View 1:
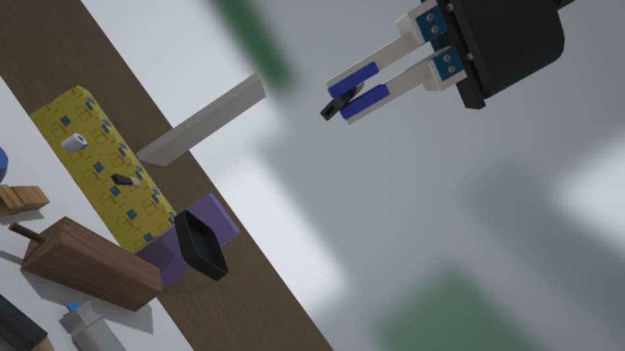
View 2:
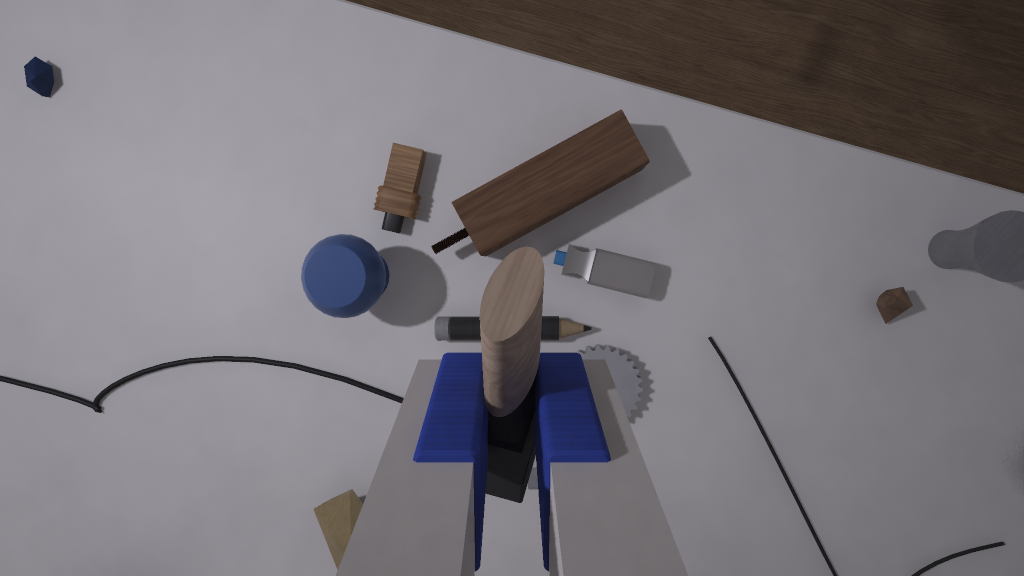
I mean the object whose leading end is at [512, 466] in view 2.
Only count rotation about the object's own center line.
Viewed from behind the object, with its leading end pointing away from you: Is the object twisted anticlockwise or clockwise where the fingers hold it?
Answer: Clockwise
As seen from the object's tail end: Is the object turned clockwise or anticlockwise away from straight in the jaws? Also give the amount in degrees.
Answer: 16 degrees clockwise
